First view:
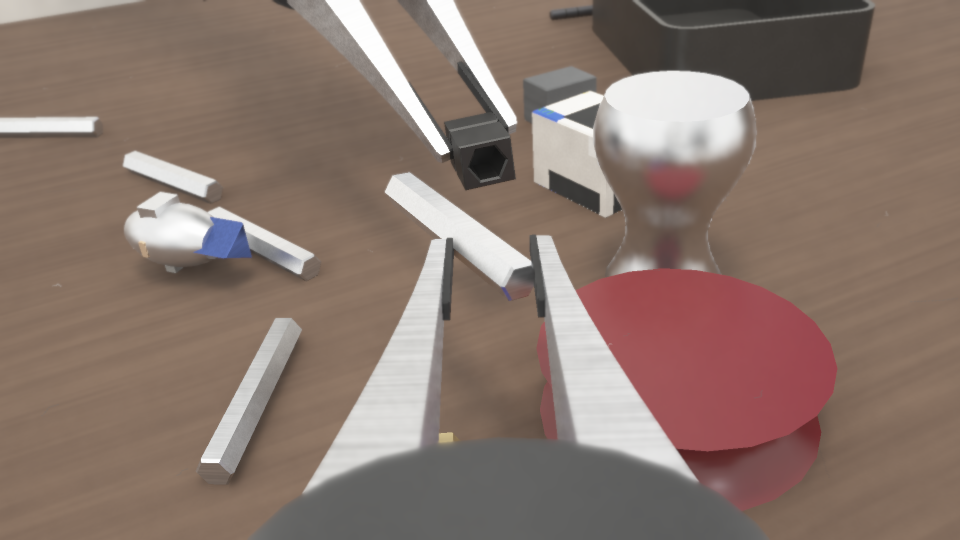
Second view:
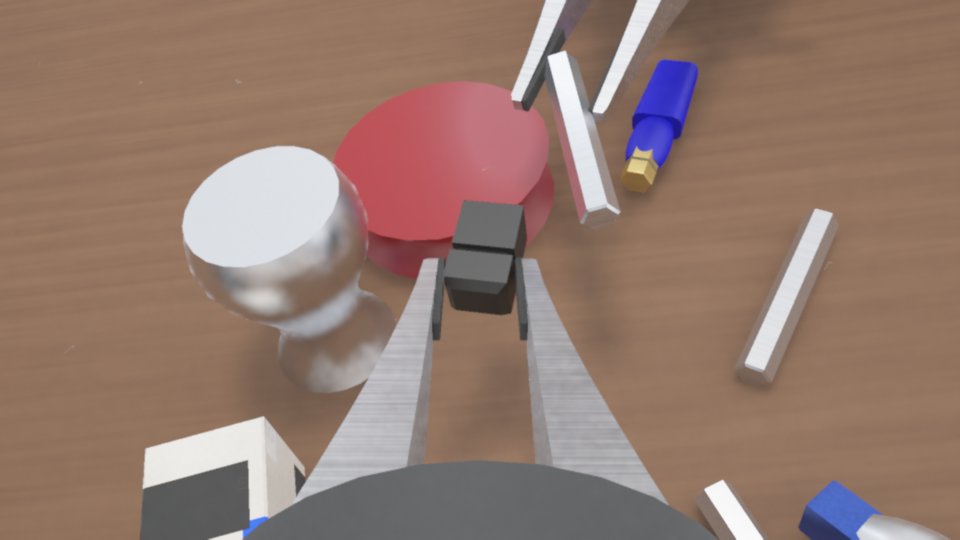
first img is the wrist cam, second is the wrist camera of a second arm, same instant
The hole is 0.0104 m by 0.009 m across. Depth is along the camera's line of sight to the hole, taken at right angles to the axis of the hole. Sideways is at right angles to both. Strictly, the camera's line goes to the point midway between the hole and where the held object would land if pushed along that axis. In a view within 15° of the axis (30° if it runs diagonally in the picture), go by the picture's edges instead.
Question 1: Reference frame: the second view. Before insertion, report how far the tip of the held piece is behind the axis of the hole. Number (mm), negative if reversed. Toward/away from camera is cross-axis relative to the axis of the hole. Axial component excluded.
-3.8

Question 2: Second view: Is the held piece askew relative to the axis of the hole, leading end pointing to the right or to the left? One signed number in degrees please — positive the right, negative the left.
17

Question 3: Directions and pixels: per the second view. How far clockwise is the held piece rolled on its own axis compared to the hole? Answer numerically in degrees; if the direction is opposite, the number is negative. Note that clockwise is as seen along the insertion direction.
10

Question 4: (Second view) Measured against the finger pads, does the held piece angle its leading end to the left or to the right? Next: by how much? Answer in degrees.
31° right

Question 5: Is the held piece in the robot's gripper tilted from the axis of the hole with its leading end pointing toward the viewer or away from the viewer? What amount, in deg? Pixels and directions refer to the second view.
6° toward

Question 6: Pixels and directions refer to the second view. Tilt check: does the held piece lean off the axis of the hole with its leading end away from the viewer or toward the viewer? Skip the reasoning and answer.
toward

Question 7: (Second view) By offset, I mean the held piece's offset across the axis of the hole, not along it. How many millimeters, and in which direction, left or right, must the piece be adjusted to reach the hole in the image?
24.5 mm, left

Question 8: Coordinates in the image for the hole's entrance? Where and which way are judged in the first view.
[487, 163]

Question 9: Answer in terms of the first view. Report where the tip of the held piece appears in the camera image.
[400, 188]

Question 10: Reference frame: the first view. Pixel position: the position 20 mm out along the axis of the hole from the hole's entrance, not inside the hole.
[505, 192]

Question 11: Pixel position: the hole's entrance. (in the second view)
[496, 218]

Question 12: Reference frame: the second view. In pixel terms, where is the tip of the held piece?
[600, 219]

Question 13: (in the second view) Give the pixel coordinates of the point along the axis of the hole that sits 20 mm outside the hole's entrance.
[511, 156]

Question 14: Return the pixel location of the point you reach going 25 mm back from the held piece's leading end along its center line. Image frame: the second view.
[581, 146]

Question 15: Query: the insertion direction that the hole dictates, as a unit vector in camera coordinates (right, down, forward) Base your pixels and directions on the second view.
[-0.20, 0.82, -0.53]

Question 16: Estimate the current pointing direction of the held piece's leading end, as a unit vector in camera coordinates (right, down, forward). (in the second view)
[0.11, 0.78, -0.61]

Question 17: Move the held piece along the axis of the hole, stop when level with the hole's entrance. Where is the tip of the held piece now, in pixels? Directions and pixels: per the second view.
[599, 228]

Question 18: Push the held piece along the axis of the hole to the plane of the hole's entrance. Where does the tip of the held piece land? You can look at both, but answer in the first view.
[399, 184]

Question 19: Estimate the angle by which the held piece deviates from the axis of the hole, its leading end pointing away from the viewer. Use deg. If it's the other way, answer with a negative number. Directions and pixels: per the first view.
-8

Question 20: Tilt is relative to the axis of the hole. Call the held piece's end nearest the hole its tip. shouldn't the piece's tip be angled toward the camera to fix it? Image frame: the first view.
no
